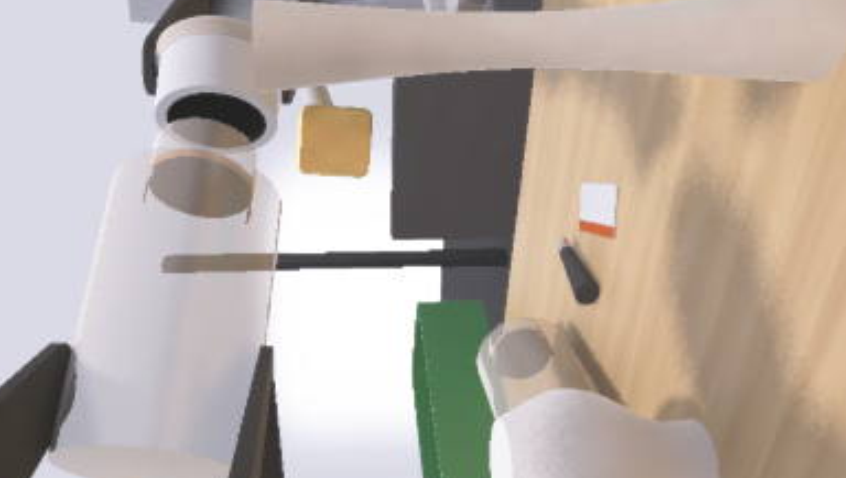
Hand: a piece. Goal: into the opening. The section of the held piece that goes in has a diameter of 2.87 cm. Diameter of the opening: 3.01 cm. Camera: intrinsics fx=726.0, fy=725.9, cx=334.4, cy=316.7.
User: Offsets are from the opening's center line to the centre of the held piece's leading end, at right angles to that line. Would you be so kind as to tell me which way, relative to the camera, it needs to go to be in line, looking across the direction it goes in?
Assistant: Away from the camera
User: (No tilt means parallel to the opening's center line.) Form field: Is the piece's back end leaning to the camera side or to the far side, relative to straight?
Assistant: The back end leans 6° to the camera side.
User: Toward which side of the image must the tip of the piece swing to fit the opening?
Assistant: Left
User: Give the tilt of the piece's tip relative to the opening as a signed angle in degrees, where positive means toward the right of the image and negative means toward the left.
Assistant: +5°
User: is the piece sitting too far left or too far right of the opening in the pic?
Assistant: too far left
